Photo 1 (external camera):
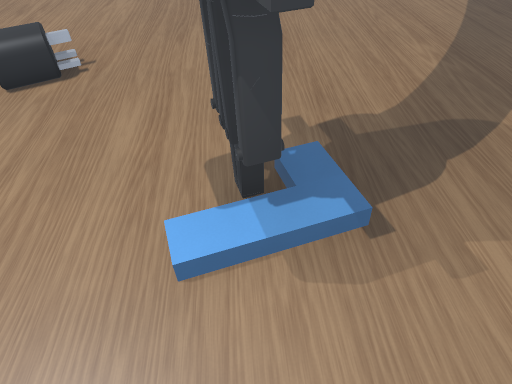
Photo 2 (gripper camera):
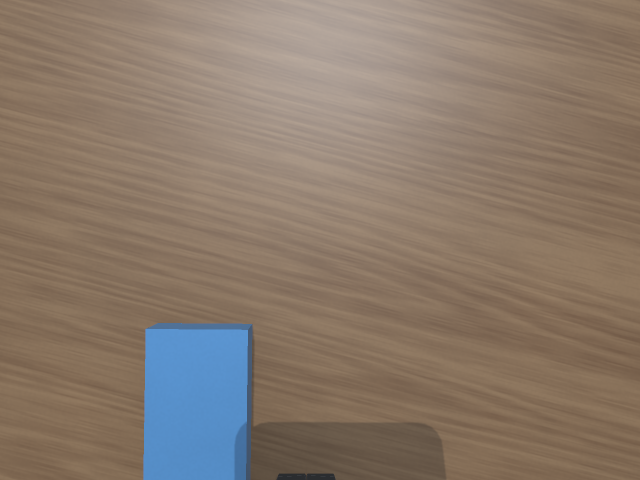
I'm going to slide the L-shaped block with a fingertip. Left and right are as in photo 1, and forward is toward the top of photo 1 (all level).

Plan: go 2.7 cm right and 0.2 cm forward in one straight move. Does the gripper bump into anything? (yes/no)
yes
